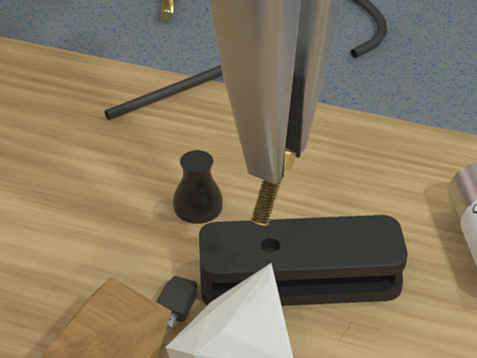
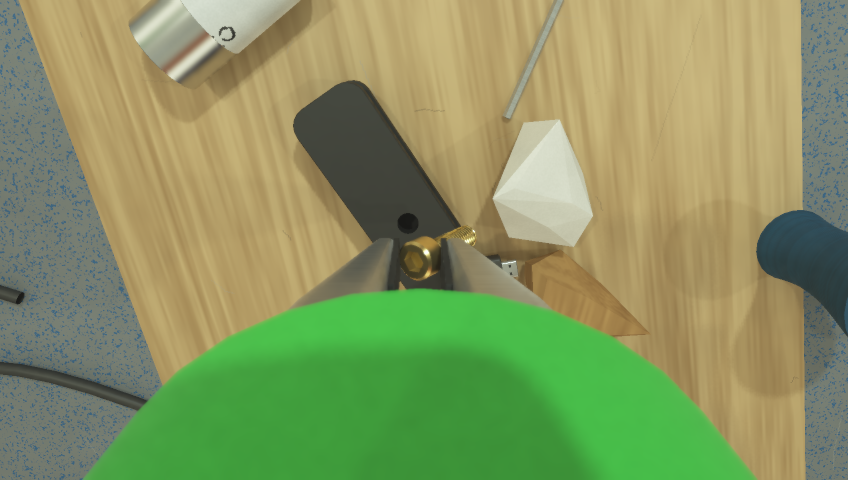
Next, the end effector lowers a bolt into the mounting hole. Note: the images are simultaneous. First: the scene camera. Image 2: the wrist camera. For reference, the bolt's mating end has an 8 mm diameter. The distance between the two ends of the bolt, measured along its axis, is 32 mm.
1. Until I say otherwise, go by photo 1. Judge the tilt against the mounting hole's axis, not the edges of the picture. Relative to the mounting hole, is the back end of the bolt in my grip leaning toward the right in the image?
Yes
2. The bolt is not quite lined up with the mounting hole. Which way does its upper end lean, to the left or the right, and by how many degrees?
To the right, 15°
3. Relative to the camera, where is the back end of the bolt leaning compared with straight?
Away from the camera
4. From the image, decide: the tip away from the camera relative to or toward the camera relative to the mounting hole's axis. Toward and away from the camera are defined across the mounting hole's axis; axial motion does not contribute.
toward
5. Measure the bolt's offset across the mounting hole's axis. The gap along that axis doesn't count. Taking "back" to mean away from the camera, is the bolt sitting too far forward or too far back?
too far forward
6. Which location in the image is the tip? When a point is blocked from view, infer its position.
(258, 222)
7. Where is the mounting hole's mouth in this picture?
(270, 245)
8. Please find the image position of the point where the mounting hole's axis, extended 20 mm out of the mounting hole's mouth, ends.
(271, 213)
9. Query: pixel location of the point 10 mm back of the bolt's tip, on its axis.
(266, 199)
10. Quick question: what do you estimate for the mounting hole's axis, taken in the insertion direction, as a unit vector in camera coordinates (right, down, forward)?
[0.00, 0.74, 0.67]
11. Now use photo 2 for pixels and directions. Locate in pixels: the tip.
(467, 236)
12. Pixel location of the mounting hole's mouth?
(407, 223)
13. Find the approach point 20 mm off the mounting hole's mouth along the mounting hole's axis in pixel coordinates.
(406, 237)
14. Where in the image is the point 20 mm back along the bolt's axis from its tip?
(435, 251)
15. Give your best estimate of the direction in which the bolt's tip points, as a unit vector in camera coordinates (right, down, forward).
[0.57, -0.25, 0.78]
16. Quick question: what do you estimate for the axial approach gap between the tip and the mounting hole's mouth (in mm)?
35 mm
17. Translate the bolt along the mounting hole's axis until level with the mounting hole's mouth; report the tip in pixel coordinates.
(460, 211)
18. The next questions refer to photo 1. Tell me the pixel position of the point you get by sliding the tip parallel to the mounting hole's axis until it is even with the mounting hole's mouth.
(257, 280)
